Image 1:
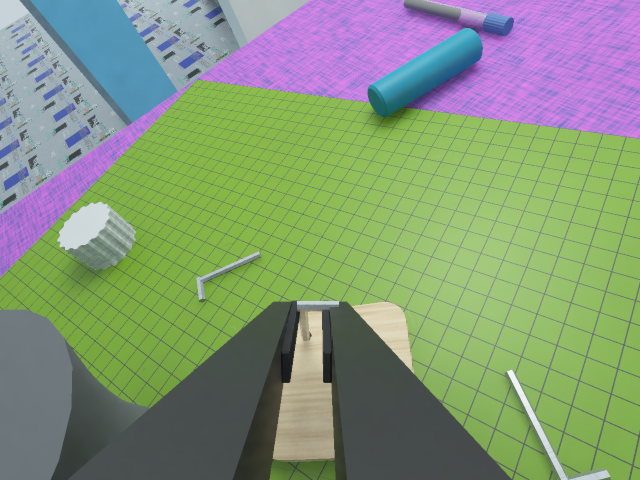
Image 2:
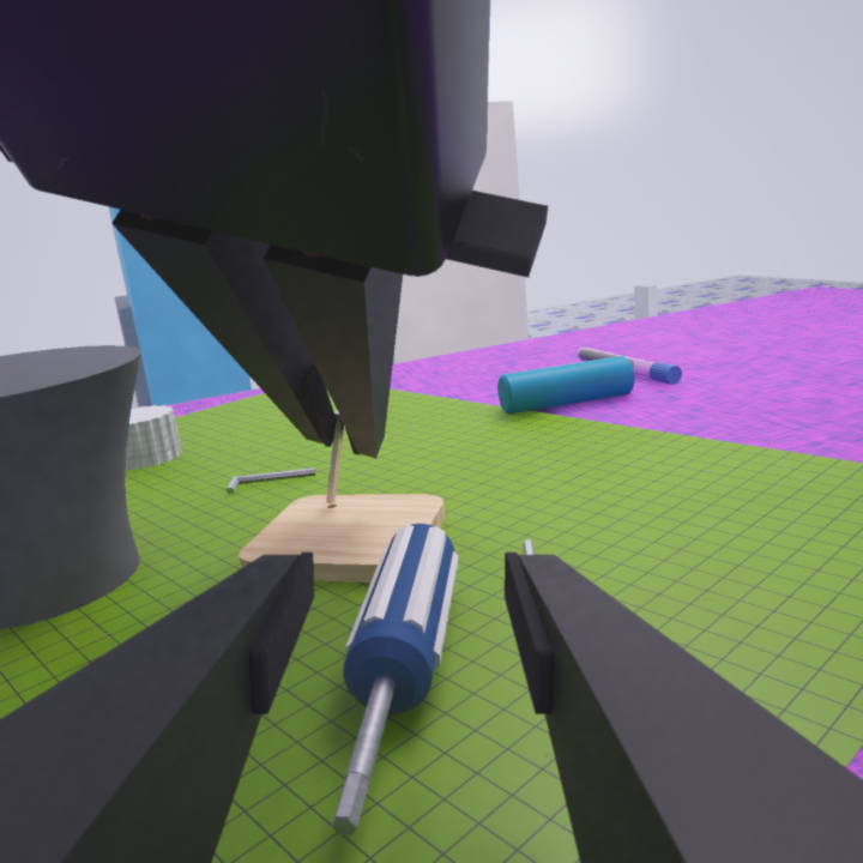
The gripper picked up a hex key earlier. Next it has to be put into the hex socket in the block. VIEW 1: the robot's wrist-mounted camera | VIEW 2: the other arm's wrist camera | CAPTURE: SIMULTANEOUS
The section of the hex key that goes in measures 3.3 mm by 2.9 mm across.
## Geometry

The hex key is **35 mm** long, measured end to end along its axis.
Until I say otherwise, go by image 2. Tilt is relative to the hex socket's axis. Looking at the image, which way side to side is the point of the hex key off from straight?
Left

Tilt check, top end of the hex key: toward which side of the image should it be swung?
Left

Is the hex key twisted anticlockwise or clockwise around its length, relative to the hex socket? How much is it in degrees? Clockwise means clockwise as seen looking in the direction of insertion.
Can't tell exactly from this view: somewhere between 19° clockwise and 13° anticlockwise. A closer look or another angle would help.

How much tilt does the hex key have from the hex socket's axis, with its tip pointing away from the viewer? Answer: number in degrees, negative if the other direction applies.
11

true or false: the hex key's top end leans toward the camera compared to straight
true

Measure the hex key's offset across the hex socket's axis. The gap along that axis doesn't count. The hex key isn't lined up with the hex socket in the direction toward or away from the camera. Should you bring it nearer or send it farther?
Farther

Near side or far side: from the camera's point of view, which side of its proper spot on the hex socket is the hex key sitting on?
Near side
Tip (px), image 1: [305, 337]
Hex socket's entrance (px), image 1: [306, 335]
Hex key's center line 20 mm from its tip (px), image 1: [303, 320]
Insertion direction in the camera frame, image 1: [0.29, 0.56, 0.78]
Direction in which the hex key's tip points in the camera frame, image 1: [0.00, 0.51, 0.86]
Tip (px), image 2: [330, 501]
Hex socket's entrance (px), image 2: [332, 505]
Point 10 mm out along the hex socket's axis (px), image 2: [328, 479]
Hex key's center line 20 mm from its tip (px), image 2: [336, 451]
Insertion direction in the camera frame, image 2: [0.10, 0.95, 0.29]
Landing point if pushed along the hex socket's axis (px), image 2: [331, 507]
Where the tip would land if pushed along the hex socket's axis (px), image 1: [307, 339]

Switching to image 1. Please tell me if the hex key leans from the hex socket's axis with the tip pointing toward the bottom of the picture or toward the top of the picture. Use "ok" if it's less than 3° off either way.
Up
